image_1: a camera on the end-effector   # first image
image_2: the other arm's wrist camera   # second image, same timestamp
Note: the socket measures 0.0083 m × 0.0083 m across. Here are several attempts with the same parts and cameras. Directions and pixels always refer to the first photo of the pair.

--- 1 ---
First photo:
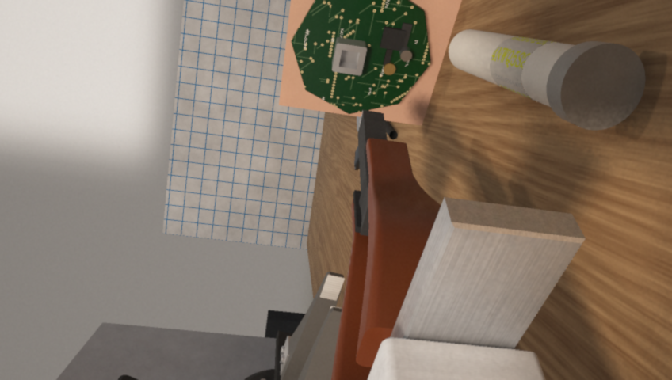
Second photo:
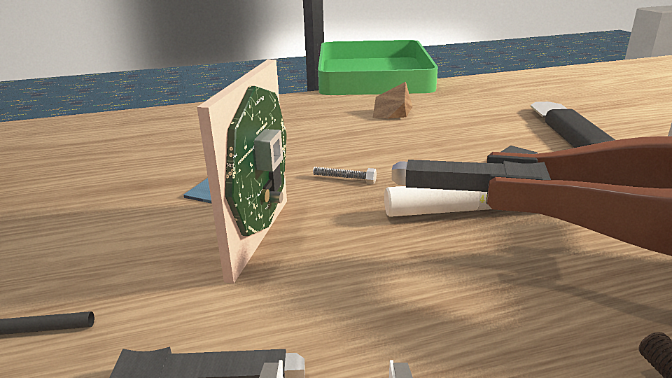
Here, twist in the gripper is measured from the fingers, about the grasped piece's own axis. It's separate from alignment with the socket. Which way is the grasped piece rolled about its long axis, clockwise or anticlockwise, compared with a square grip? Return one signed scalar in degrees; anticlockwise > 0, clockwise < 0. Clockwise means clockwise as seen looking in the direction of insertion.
0

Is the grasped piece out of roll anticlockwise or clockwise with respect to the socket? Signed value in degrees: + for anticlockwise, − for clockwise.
0
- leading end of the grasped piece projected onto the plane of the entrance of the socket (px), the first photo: (363, 61)
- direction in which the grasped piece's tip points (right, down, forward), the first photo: [0.01, -0.61, 0.79]
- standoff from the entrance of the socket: 50 mm

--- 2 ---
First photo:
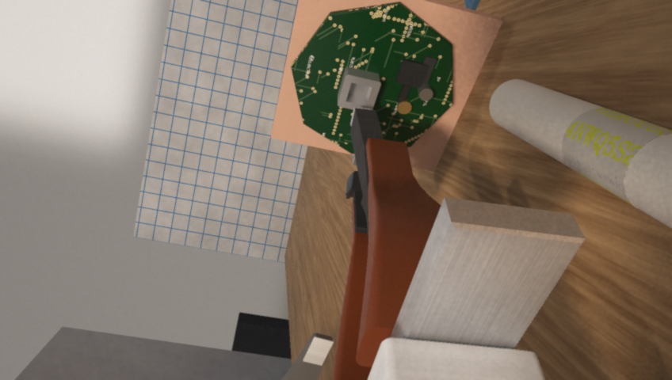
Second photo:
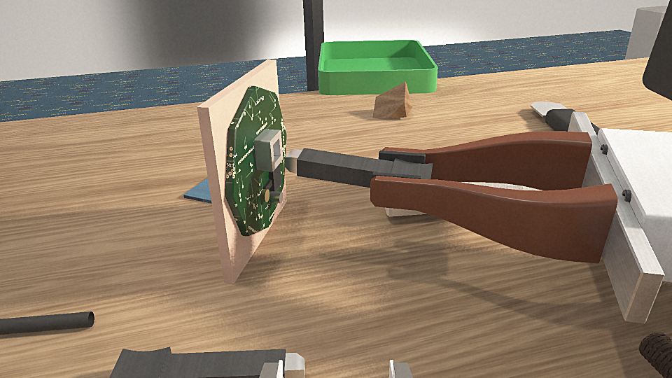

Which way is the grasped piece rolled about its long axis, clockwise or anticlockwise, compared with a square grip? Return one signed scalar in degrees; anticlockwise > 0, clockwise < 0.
0

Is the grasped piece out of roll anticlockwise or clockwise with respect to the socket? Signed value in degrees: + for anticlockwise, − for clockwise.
4
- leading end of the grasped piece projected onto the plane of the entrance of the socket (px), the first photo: (360, 105)
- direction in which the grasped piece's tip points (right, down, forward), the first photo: [-0.09, -0.63, 0.77]
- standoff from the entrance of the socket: 6 mm

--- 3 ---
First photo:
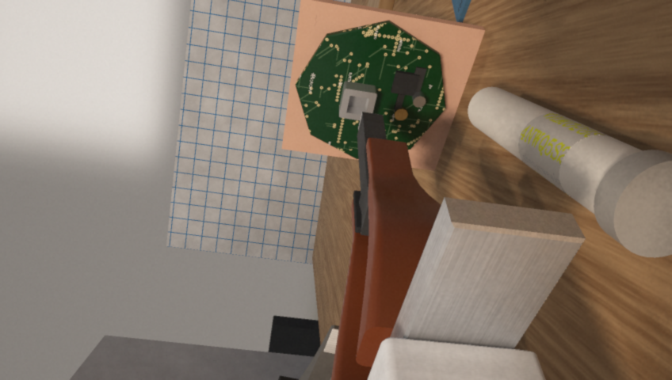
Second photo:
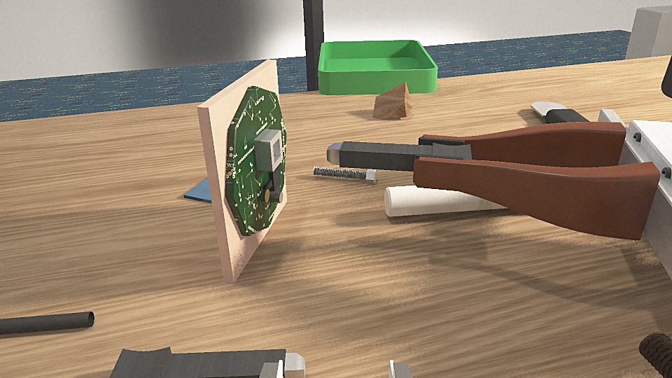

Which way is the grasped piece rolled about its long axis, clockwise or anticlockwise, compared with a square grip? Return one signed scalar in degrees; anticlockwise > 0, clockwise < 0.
0

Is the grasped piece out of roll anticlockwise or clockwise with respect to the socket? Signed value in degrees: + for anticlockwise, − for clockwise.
0
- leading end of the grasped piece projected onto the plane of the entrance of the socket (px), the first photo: (366, 92)
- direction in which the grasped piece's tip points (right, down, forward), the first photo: [0.00, -0.59, 0.81]
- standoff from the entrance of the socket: 21 mm
